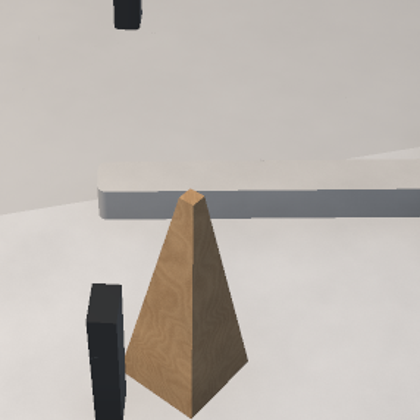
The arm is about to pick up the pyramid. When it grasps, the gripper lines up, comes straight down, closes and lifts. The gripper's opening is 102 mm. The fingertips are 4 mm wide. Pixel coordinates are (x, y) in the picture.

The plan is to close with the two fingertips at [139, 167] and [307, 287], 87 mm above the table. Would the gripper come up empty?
Yes.
